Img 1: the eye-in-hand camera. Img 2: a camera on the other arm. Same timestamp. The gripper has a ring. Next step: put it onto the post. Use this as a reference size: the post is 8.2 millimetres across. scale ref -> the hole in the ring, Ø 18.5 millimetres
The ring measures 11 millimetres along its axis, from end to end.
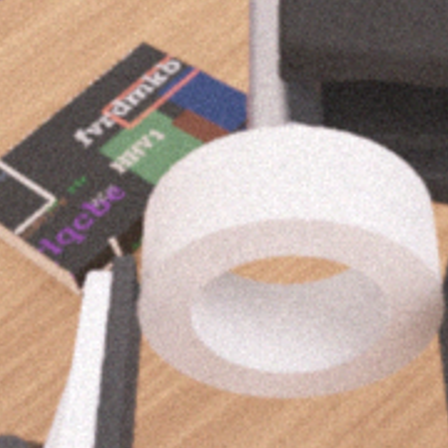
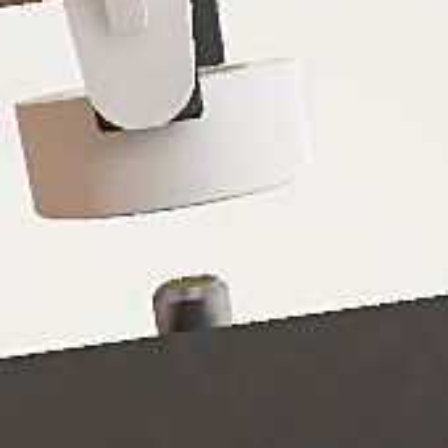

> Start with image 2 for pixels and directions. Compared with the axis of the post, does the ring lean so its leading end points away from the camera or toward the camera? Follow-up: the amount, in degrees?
0 degrees
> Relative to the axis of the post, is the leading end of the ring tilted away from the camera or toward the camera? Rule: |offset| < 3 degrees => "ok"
ok
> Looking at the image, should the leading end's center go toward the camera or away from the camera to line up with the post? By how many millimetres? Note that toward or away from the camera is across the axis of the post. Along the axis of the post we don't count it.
0 mm
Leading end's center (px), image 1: (288, 227)
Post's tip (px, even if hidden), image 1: (286, 158)
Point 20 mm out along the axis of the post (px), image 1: (290, 313)
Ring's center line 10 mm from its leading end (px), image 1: (290, 309)
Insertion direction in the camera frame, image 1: [0.00, -0.80, 0.61]
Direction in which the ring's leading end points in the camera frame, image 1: [0.00, -0.80, 0.61]
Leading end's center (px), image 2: (173, 190)
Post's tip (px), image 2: (188, 281)
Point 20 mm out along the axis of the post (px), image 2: (156, 85)
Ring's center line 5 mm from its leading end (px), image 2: (165, 141)
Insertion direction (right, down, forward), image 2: [0.15, 0.95, 0.29]
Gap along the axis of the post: 10 mm
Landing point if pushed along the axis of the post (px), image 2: (188, 281)
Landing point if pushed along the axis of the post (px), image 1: (286, 158)
